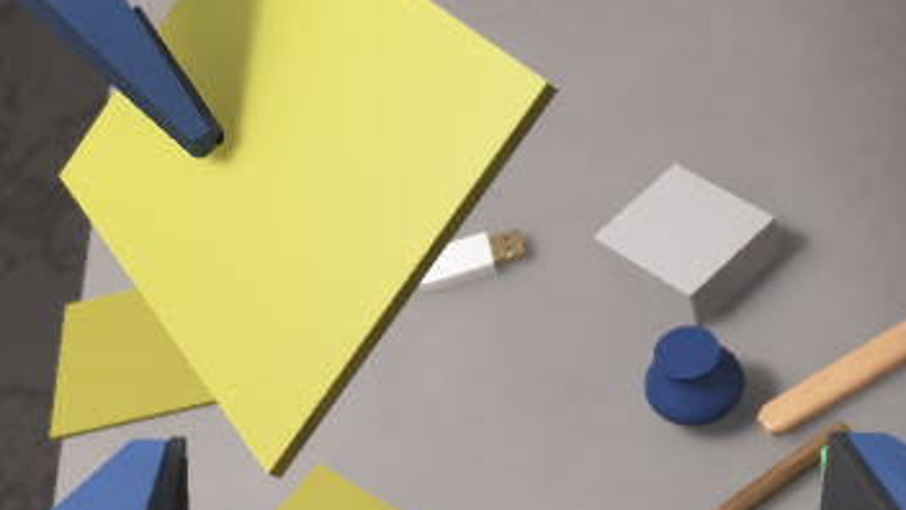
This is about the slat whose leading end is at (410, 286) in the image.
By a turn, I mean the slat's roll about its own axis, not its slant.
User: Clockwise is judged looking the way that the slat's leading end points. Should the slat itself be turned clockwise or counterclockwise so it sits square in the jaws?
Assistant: Counterclockwise
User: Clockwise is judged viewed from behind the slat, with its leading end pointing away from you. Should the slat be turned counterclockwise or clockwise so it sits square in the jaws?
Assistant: Counterclockwise
